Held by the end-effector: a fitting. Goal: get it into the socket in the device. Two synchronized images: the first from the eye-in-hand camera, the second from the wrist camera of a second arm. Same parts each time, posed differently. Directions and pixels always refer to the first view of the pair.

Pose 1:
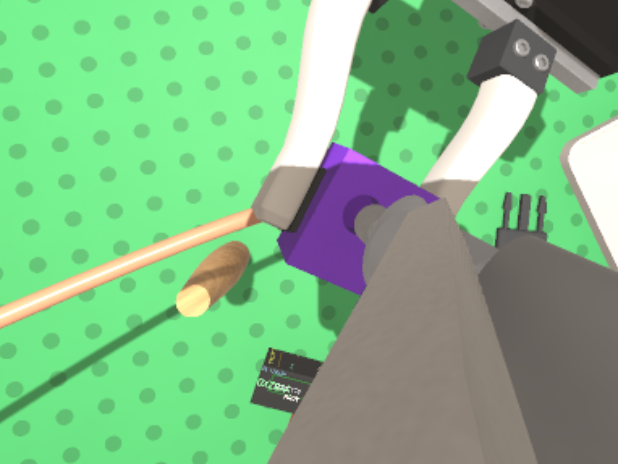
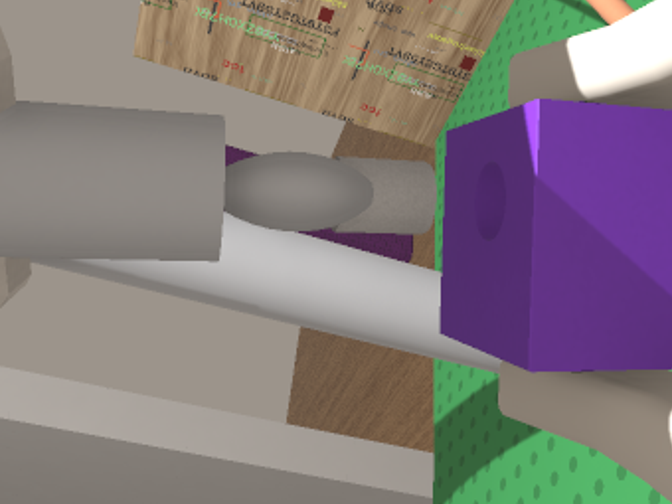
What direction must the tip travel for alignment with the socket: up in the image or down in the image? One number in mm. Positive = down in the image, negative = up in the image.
0.0
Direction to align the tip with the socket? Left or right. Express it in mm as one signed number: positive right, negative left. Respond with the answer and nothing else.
0.0
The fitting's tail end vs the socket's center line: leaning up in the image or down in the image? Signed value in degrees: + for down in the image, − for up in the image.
0
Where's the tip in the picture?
(372, 223)
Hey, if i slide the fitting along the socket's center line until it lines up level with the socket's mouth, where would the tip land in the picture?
(362, 215)

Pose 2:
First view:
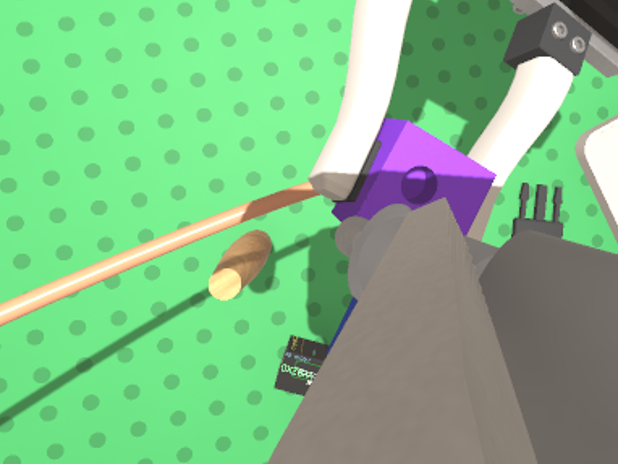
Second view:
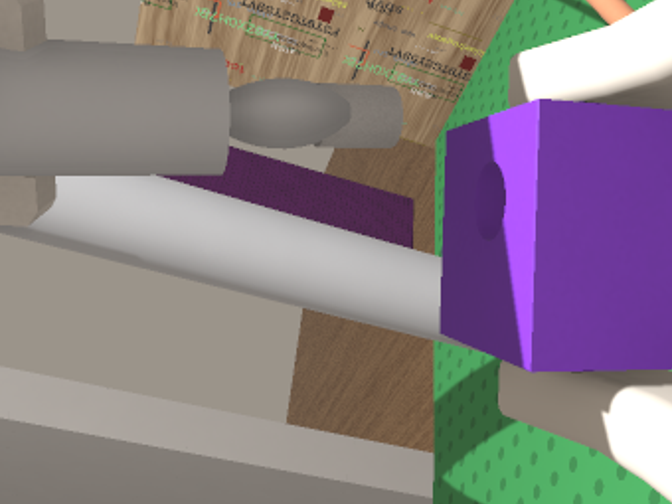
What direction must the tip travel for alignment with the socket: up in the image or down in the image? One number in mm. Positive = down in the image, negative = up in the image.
-7.8
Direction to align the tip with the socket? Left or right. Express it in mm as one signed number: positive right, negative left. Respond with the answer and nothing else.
17.1
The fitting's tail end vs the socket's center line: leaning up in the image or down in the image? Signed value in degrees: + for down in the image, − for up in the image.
-3
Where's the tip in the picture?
(353, 235)
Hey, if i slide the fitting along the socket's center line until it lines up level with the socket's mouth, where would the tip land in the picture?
(344, 226)

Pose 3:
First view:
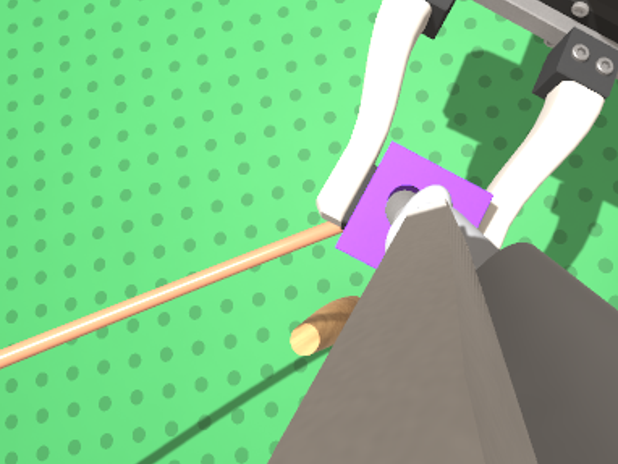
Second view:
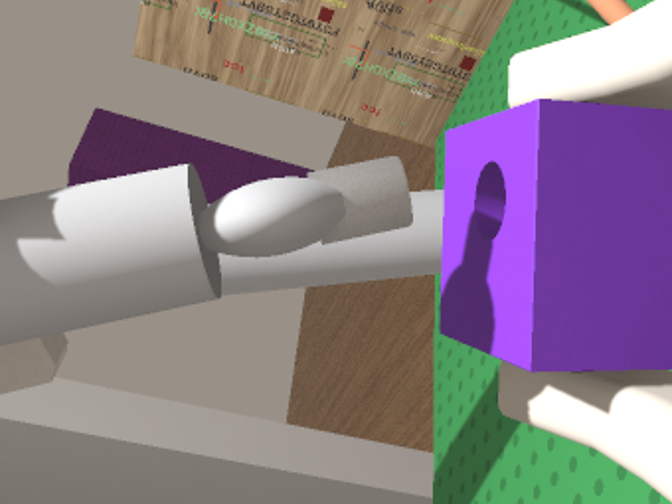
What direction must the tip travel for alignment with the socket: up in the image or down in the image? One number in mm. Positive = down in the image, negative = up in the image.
-0.6
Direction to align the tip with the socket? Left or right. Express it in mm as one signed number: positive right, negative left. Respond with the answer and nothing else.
1.2
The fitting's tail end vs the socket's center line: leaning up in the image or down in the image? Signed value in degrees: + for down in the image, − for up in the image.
14
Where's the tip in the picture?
(403, 208)
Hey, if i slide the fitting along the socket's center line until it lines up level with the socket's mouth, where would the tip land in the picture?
(401, 207)

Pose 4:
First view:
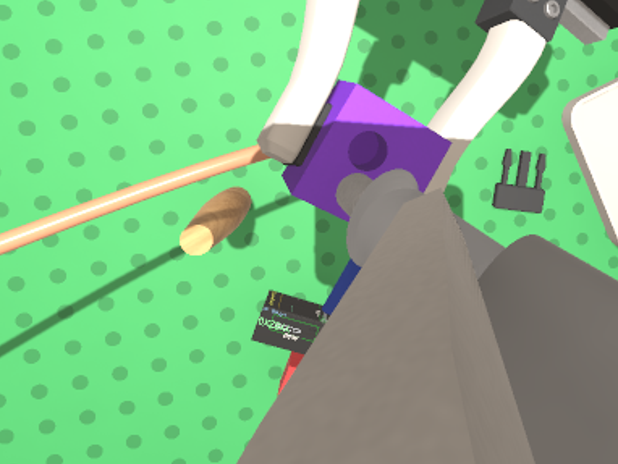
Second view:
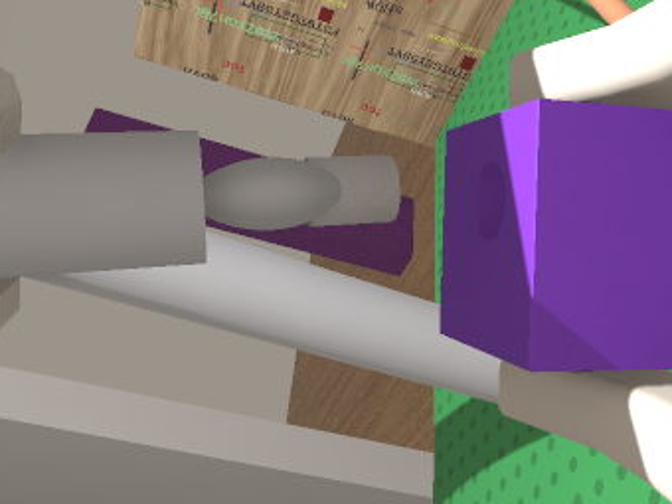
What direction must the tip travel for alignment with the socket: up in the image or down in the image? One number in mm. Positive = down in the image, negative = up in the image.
-6.1
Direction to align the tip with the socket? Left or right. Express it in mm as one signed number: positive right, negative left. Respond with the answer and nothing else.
5.5
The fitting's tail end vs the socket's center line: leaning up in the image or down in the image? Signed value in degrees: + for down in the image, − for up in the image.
3
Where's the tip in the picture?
(354, 191)
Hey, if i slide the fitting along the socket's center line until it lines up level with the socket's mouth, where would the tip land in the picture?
(344, 180)

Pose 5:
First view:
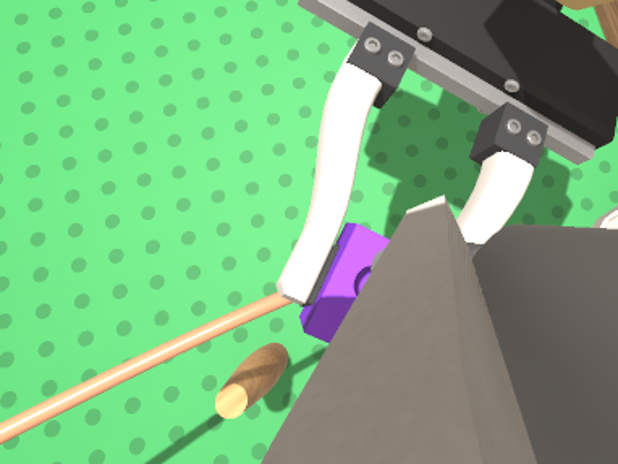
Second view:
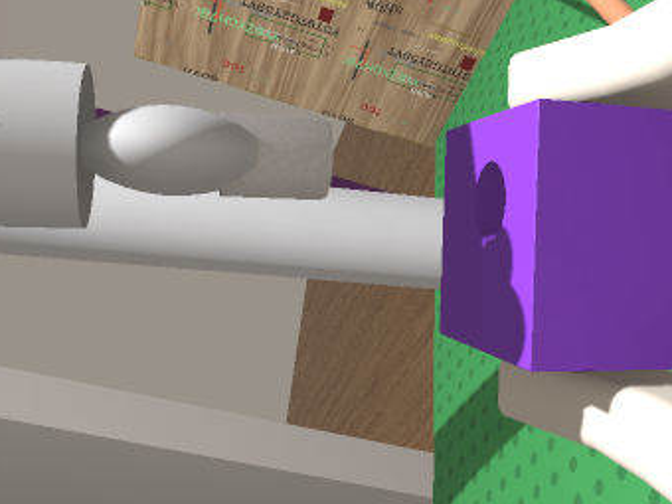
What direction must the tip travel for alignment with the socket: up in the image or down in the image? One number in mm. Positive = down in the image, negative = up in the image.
6.0
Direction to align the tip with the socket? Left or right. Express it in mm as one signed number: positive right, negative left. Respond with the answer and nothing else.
0.5
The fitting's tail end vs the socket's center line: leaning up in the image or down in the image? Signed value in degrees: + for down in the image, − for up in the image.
0
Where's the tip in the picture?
(389, 267)
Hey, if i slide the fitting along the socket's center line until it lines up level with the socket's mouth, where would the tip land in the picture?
(370, 258)
